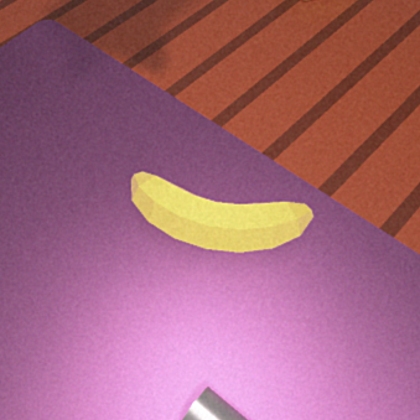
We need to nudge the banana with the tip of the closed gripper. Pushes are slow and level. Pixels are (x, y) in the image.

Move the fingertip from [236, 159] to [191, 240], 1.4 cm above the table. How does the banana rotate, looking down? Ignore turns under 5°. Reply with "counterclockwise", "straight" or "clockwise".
counterclockwise
